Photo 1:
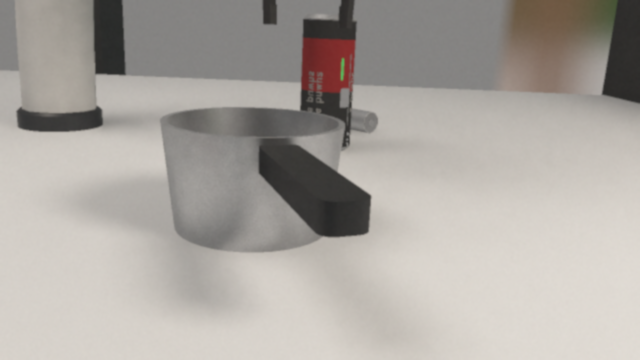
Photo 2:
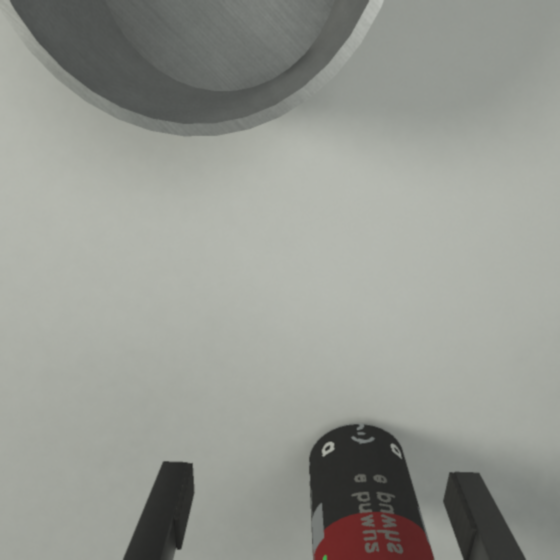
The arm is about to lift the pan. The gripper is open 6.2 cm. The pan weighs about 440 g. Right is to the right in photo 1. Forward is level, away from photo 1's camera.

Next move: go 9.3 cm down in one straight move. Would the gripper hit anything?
No.
